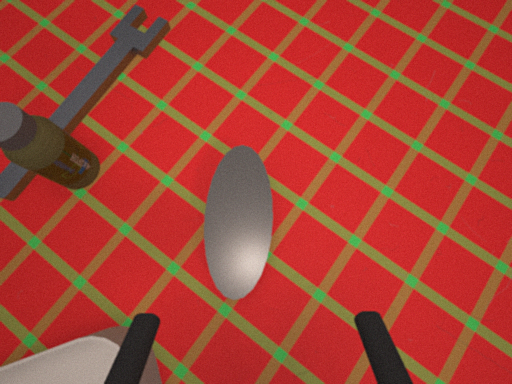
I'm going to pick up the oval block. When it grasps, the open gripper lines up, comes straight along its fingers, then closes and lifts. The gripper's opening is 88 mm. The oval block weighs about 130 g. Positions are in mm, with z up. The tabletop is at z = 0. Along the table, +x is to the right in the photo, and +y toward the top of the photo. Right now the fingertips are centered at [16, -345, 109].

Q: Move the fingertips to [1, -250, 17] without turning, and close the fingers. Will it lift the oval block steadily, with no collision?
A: Yes.
